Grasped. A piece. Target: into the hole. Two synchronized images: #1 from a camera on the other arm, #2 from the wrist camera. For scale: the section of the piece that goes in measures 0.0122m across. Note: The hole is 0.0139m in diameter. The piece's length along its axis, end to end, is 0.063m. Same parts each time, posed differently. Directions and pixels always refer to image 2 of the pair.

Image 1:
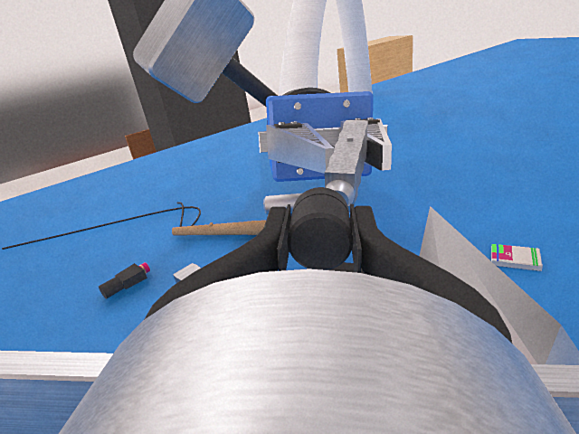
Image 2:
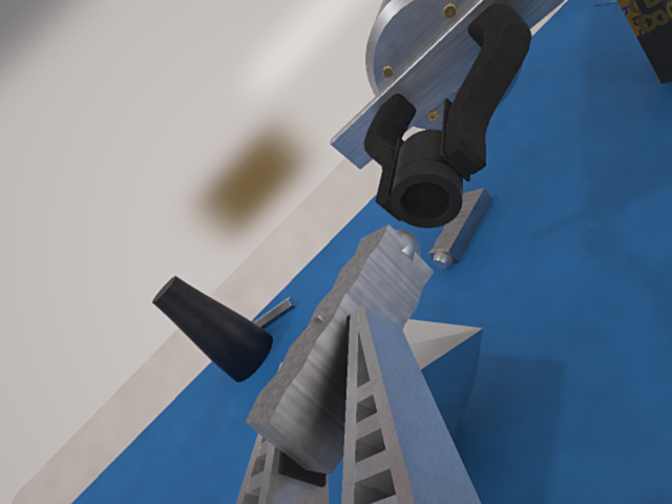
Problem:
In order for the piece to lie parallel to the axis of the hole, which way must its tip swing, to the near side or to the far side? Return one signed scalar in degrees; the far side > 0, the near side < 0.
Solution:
1
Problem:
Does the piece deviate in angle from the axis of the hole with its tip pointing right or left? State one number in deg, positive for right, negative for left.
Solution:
15
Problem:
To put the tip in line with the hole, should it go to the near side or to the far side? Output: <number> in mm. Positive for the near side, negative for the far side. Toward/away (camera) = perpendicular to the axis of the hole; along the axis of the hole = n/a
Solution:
4.6
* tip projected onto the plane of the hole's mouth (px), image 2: (408, 212)
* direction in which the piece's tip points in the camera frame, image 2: [0.47, -0.67, 0.58]
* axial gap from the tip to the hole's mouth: 12.6 mm

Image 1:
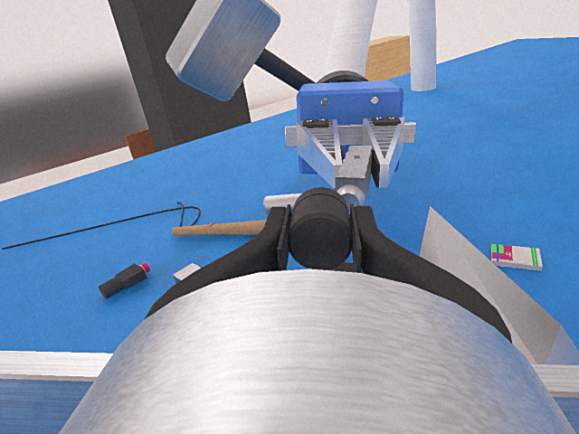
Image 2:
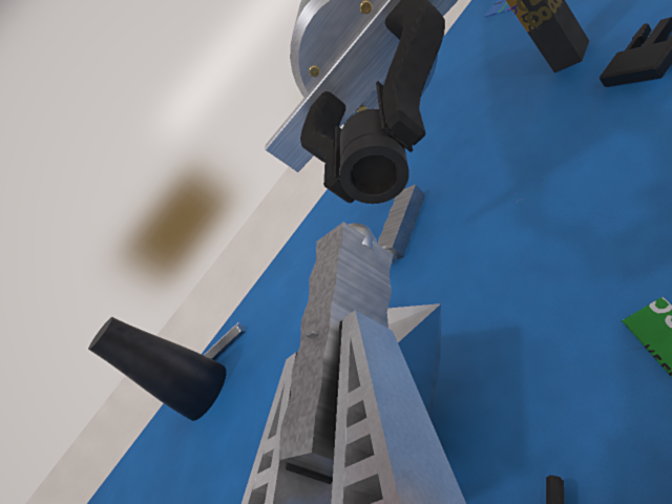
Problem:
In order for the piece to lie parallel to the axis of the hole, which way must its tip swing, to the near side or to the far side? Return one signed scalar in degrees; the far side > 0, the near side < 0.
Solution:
7
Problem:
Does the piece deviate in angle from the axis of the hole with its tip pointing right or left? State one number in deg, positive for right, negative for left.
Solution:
7
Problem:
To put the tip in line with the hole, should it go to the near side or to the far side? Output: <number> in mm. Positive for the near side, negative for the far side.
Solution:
9.2
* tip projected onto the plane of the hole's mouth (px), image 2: (355, 202)
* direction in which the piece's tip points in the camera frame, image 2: [0.12, -0.77, 0.63]
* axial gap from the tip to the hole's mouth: 15.0 mm
